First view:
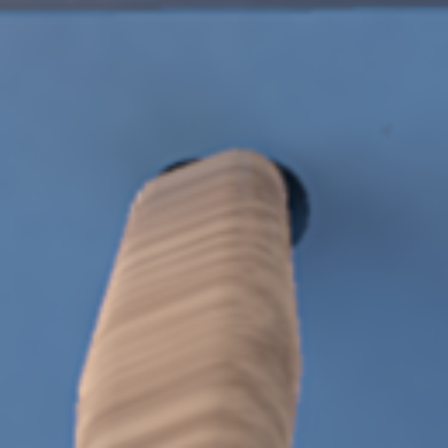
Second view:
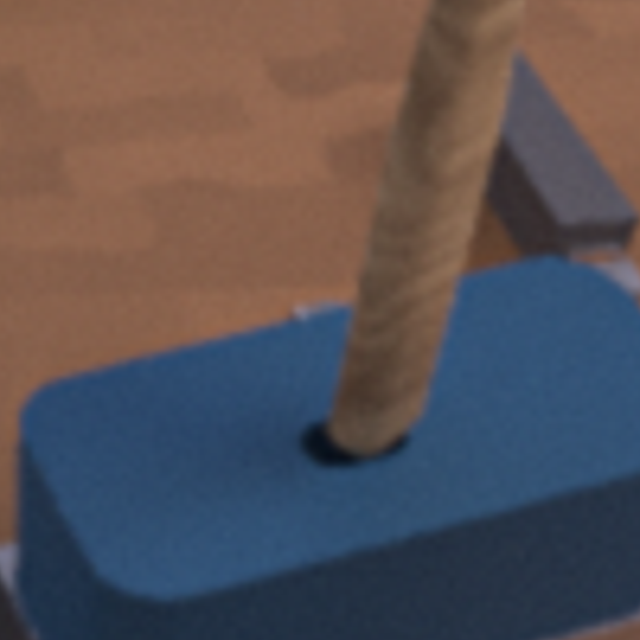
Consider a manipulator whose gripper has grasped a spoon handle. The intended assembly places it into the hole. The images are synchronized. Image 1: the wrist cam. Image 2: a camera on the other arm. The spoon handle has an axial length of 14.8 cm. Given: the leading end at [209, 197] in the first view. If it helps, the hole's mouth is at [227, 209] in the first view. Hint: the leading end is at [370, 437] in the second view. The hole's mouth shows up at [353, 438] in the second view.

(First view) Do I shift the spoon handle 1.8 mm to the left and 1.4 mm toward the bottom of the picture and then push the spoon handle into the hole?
No. That move goes the wrong way. Turn the spoon handle 20 degrees clockwise, as seen from its rear end. Move the spoon handle 1.8 mm to the right and 1.4 mm toward the bottom of the picture. Then guide it straight in.
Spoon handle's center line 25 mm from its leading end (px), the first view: [201, 266]
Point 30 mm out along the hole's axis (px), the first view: [222, 297]
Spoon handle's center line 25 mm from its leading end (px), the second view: [402, 304]
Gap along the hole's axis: 1.0 mm
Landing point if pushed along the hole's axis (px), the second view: [369, 442]
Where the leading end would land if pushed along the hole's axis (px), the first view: [209, 195]
